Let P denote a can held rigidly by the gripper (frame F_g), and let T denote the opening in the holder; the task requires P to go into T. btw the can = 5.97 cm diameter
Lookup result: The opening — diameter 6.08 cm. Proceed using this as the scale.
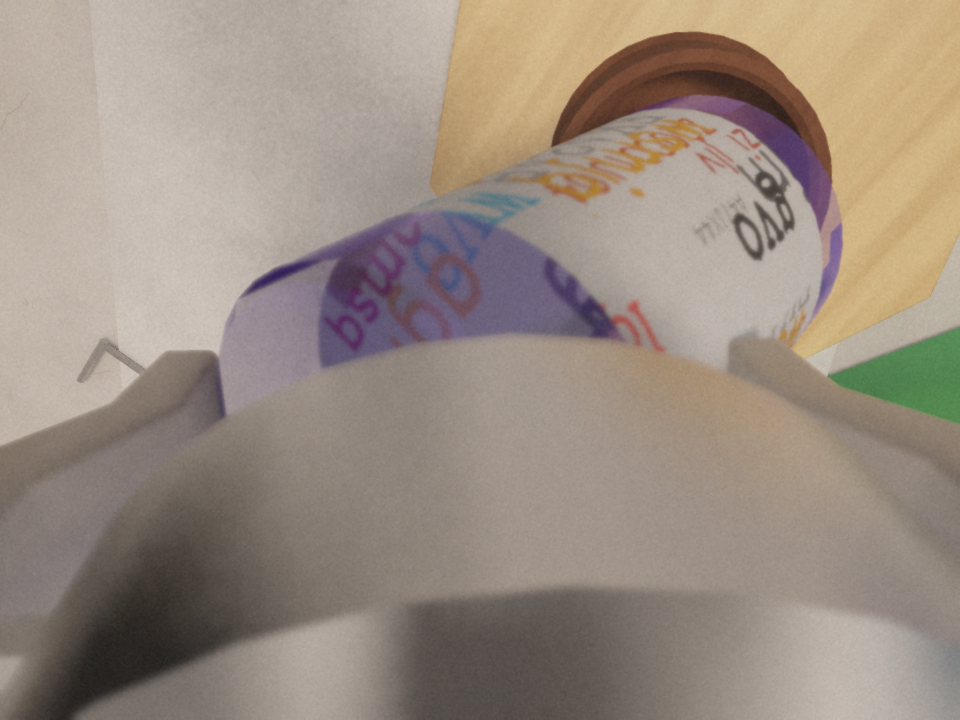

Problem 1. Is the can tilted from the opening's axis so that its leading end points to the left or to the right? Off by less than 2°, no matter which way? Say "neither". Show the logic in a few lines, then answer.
Leading end at (702, 233)
50 mm back along its center line: (594, 316)
If it were straight, that would be at (735, 316)
The difference has a component of 136.2 px to the left
At about 5.91 px/mm, that's 136.2 / 5.91 = 23.0 mm
Its tail end leans asin(23.0 / 50) = 27° that way, so its leading end points to the right
Final answer: Right
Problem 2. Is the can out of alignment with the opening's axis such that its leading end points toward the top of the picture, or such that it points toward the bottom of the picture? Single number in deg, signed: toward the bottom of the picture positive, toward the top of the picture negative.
-4
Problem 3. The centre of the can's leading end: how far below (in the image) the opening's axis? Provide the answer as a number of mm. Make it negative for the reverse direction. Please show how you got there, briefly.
Leading end at (702, 233), opening at (687, 195)
Gap along the axis ≈ 34.9 mm
Pushed straight in, it lands at (687, 196)
Its miss has a component of 1.2 px toward the bottom of the picture
Scale that way ≈ 3.88 px/mm
Offset = 1.2 / 3.88 = 0.3 mm
Final answer: 0.3
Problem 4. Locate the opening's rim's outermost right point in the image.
(809, 198)
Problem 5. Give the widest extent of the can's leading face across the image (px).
254 px
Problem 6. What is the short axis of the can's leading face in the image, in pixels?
235 px
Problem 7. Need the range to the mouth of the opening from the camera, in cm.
22.7 cm
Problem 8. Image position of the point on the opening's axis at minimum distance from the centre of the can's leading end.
(702, 232)
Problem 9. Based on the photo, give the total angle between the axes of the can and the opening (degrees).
28°
